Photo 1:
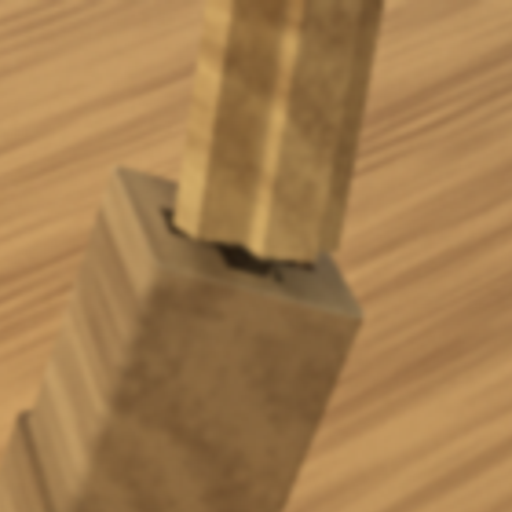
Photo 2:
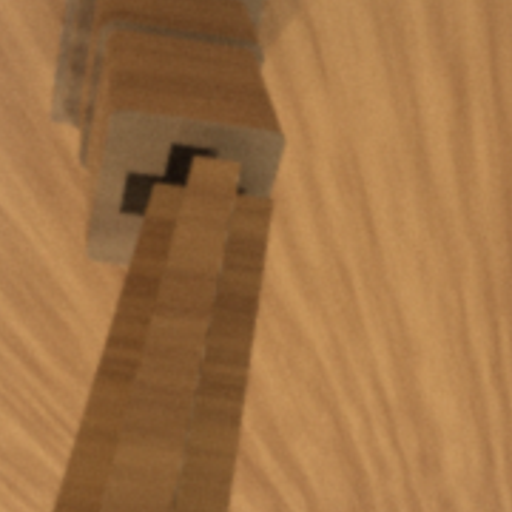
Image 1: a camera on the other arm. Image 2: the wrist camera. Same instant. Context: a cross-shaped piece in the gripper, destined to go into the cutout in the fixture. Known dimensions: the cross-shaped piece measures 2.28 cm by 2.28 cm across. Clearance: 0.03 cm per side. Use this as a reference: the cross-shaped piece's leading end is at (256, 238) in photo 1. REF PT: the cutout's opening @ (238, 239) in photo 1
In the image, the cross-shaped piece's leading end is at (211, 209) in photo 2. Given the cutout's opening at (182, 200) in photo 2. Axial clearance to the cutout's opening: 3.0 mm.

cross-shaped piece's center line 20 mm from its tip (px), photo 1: (280, 96)
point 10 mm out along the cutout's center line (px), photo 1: (261, 177)
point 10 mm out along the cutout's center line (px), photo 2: (186, 226)
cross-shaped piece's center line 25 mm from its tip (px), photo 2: (193, 290)
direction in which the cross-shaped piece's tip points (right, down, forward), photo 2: [0.22, -0.64, 0.74]
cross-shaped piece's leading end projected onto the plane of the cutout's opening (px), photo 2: (210, 202)
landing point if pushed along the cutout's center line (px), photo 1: (249, 257)
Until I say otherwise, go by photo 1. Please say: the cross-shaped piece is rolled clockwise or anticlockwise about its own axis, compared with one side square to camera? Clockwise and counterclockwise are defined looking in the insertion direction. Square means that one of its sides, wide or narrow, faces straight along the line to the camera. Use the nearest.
anticlockwise
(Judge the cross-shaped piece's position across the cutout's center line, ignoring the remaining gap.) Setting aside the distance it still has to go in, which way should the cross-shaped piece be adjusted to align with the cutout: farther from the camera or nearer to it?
Farther
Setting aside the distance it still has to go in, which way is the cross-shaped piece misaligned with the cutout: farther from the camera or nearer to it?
Nearer
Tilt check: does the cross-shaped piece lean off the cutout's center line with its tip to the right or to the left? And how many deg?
right, 11°
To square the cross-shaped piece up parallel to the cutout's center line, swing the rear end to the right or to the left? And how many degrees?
right, 11°
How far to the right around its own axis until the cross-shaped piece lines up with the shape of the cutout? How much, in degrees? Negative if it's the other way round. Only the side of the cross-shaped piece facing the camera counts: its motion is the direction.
-7
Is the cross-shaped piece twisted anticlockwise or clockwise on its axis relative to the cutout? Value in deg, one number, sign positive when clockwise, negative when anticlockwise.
-7
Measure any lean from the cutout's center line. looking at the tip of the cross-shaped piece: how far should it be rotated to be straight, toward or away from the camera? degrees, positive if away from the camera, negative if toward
+8°
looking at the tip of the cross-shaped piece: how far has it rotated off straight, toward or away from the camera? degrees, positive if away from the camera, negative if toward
-8°
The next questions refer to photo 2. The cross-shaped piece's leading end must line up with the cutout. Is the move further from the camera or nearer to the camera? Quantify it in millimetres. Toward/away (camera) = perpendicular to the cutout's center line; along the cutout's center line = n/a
nearer, 1.5 mm
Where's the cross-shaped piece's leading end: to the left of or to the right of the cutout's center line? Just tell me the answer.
right
